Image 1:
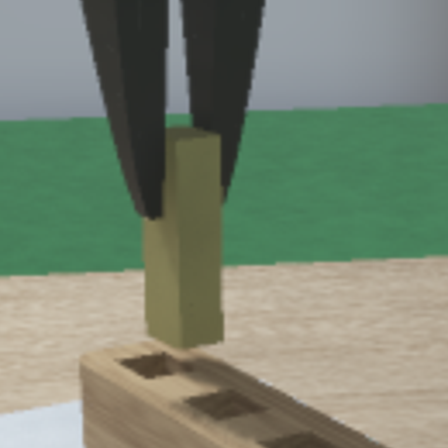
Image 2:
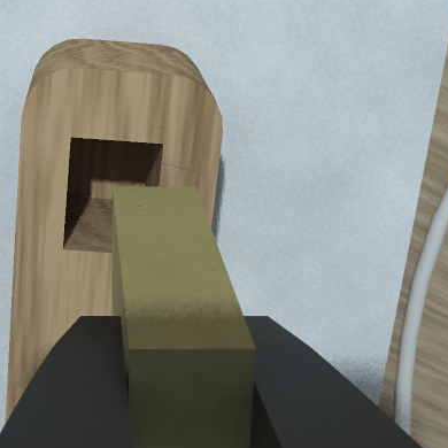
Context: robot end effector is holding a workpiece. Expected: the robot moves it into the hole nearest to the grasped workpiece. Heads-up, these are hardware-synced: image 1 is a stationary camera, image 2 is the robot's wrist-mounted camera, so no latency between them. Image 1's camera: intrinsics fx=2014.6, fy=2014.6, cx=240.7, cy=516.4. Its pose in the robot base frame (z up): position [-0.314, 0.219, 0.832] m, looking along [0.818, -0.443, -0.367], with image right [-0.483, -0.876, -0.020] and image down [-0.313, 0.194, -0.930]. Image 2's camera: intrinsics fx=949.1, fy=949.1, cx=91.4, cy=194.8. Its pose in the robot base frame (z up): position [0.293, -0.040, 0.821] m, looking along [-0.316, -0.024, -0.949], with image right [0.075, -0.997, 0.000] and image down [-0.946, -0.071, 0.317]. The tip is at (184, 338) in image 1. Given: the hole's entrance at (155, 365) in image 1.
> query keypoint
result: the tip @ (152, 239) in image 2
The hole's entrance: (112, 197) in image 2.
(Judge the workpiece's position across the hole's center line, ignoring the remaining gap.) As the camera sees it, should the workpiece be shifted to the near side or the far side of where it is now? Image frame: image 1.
the far side

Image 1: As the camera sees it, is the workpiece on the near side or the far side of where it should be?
the near side

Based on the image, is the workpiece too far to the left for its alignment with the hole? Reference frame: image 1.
No

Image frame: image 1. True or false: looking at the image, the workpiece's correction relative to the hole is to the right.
False

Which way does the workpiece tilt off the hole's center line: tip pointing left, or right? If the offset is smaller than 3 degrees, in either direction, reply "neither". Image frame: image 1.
neither

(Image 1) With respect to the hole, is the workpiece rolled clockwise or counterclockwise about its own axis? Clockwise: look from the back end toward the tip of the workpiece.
Counterclockwise
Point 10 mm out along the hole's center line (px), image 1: (154, 334)
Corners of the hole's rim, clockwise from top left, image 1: (113, 360), (164, 351), (198, 370), (146, 379)
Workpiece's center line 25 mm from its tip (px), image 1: (182, 260)
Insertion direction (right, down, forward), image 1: [0.02, 0.93, 0.37]
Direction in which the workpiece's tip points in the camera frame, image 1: [0.01, 0.93, 0.36]
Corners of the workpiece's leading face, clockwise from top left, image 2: (112, 186), (195, 186), (191, 289), (111, 289)
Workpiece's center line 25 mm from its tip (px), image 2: (163, 293)
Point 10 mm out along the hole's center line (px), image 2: (113, 214)
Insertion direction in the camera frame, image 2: [0.00, -0.32, 0.95]
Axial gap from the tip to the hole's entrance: 8.7 mm
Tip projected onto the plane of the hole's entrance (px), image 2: (150, 223)
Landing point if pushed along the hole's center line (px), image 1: (185, 365)

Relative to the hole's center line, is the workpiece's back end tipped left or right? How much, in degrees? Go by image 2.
1 degree right
